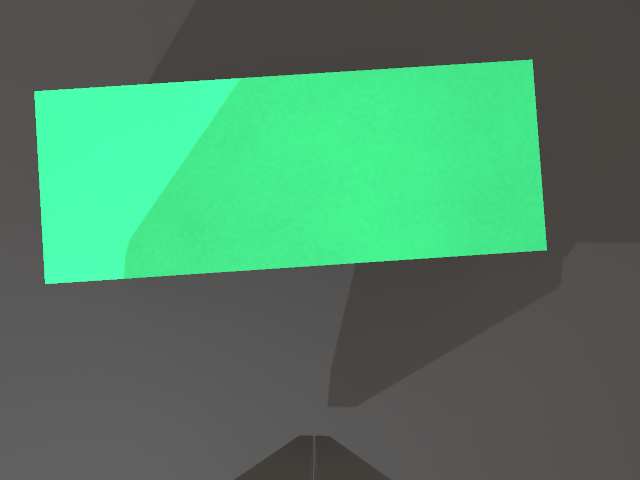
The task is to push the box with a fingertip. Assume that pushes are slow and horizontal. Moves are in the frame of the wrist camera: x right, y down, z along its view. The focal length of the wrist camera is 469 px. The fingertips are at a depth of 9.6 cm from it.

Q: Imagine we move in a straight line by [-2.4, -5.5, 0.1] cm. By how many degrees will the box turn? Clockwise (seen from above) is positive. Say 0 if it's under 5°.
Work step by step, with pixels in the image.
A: The push goes from [313, 451] to [198, 185].
In the image, it goes mostly up.
The center of mass is at [295, 184].
The push's line passes left of the center of mass.
Pushing up, left of the center of mass, turns it clockwise.
Answer: 29
